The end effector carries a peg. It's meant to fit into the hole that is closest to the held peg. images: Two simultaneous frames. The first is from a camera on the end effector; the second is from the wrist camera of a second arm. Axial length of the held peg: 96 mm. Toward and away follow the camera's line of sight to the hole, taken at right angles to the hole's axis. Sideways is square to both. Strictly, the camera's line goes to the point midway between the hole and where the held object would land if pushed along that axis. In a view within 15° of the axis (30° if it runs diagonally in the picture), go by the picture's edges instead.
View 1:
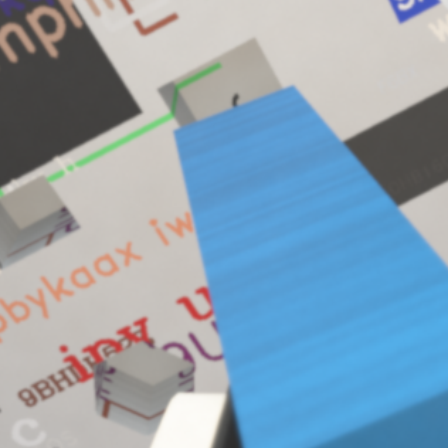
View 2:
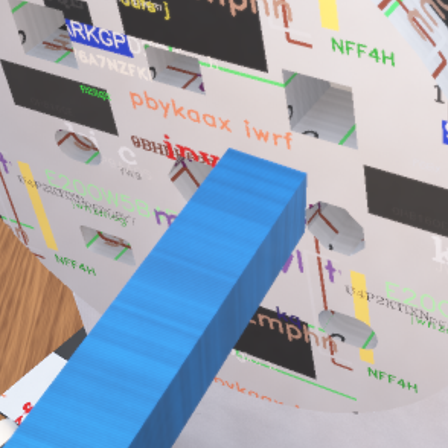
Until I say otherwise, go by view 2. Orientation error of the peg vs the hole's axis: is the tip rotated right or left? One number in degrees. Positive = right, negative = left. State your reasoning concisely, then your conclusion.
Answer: Tip at (267, 190)
50 mm back along its center line: (158, 351)
If it were straight, that would be at (135, 343)
The difference has a component of 21.9 px right
At about 4.97 px/mm, that's 21.9 / 4.97 = 4.4 mm
Its rear end leans asin(4.4 / 50) = 5° that way, so its tip points left
Answer: -5
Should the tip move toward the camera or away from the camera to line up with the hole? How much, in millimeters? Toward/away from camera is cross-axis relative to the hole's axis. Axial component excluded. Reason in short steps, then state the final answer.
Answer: View 2: tip at (267, 190), hole at (320, 109)
View 1: tip at (256, 165), hole at (233, 111)
Let g be the gap along the axis, d the offset away from view 2's camera, and s the offset to the right in view 2
s ≈ 3.3 mm
In view 2 it looks 22.3 mm out along the axis: 0.75 g + 0.66 d - 0.01 s = 22.3
In view 1 it looks 8.3 mm out along the axis: 0.26 g + 0.96 d + 0.15 s = 8.3
Solving: g = 29.7 mm, d = 0.1 mm
Answer: toward, 0.1 mm
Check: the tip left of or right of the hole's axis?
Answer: right
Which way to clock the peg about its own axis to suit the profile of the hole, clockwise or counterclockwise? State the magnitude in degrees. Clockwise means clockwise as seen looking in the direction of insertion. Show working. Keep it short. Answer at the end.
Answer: Across its tip, its midline runs from (229, 177) to (306, 203)
Matched to the hole, that would run from (230, 182) to (305, 198)
So it's rolled about 8° clockwise
Answer: counterclockwise, 8 deg
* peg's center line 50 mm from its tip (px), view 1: (314, 283)
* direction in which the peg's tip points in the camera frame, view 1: [-0.27, -0.38, 0.88]
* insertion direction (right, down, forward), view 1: [-0.17, -0.43, 0.89]
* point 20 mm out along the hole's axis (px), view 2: (278, 157)
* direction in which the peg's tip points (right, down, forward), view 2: [0.32, -0.60, 0.73]
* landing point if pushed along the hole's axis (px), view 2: (329, 119)
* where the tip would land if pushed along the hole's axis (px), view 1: (251, 116)
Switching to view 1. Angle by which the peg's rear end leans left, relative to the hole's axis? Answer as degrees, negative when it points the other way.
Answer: -6
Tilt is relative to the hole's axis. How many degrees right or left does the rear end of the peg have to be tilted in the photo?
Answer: 6° left.
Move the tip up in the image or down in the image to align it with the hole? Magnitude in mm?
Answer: up, 1.0 mm
